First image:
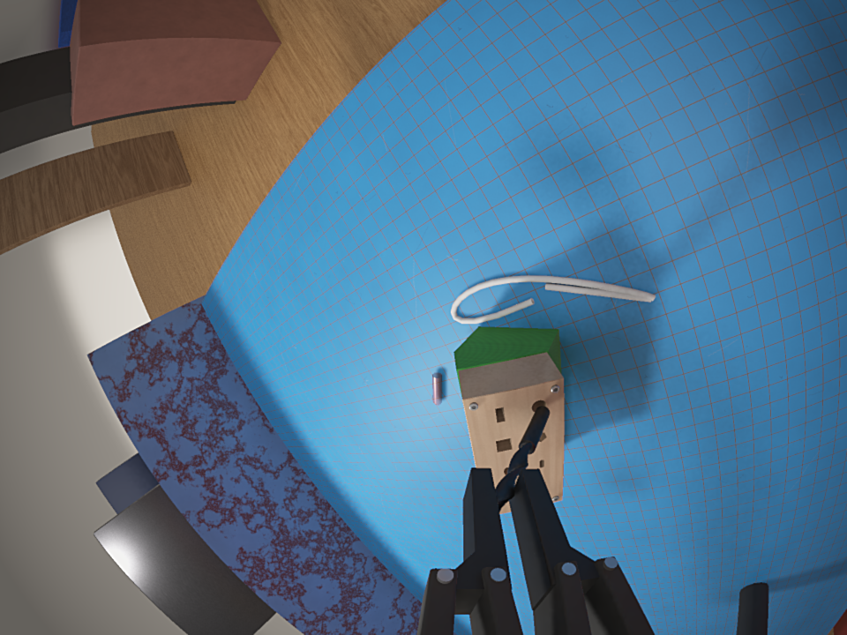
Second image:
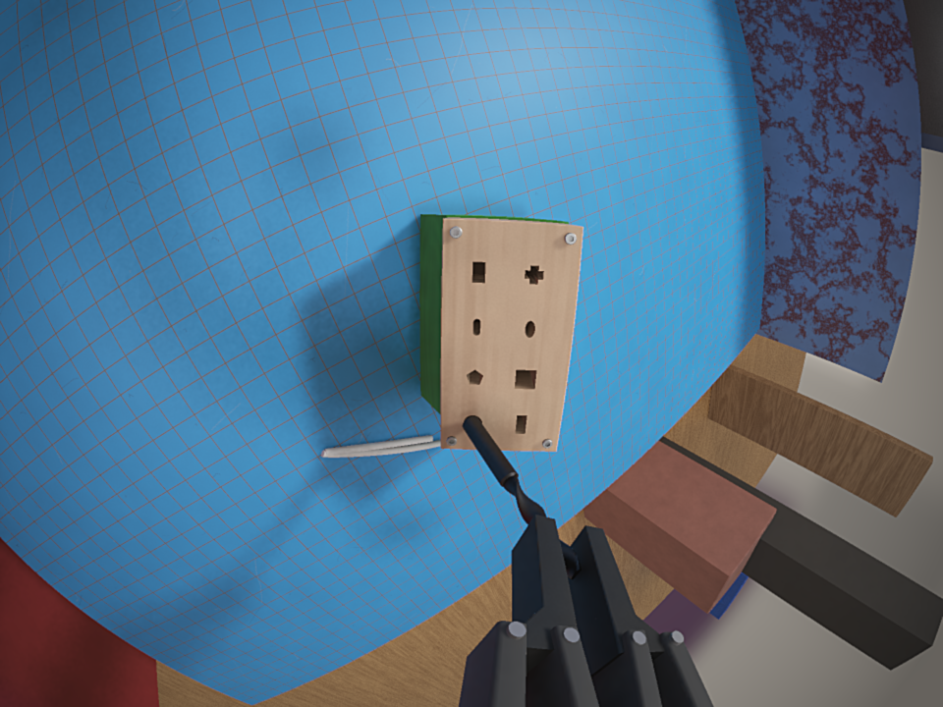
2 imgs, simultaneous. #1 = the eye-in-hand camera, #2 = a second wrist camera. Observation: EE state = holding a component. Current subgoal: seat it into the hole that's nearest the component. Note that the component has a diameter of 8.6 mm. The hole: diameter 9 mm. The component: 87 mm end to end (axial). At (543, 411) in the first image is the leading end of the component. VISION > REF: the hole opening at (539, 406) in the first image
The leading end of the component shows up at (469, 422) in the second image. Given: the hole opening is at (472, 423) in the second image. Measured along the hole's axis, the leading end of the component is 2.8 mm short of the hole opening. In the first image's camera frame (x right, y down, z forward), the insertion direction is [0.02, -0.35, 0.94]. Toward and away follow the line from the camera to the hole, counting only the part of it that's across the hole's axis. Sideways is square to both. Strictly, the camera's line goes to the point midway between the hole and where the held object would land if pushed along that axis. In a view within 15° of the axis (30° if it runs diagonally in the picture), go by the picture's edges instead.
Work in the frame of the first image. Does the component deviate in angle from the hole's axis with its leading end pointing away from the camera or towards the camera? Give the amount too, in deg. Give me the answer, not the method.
Away, 19°
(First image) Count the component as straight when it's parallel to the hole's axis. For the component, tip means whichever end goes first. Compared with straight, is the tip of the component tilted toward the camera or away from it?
The tip is tilted 19° away from the camera.
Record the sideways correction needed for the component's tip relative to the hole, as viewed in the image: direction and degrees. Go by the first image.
Left, 22°
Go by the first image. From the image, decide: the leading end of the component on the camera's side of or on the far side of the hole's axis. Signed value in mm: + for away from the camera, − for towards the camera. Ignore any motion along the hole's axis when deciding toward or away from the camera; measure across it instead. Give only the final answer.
2.5
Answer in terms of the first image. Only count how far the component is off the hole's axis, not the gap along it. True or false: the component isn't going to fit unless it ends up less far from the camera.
True
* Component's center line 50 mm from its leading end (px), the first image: (520, 460)
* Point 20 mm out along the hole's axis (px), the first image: (548, 427)
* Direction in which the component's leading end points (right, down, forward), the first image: [0.49, -0.22, 0.85]
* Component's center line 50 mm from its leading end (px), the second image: (523, 500)
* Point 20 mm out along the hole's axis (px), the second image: (472, 446)
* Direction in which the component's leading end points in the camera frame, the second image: [-0.42, -0.50, 0.76]
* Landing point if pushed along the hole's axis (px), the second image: (470, 419)
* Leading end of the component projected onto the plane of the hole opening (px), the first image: (541, 409)
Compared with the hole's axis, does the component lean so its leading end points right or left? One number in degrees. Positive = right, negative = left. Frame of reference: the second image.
-26
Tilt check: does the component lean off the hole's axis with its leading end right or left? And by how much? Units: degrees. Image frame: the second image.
Left, 26°
